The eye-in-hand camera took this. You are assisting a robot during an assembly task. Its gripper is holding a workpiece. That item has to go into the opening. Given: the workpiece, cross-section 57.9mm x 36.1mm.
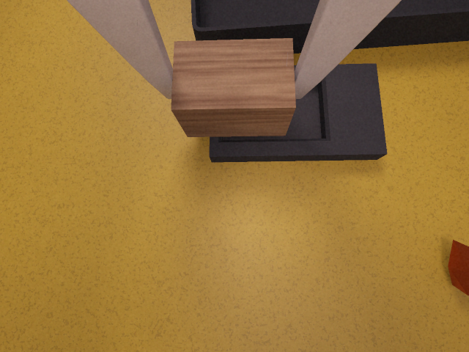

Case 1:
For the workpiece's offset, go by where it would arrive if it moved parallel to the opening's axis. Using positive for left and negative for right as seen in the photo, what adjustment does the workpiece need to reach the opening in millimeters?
-22.1 mm
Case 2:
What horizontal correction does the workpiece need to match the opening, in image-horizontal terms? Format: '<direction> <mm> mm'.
right 22.1 mm
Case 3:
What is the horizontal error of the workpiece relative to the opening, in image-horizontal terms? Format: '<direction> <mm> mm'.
left 22.1 mm
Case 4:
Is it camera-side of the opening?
Yes.
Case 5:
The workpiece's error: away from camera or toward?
Toward the camera.
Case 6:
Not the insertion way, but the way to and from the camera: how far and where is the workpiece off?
4.0 mm too close to the camera
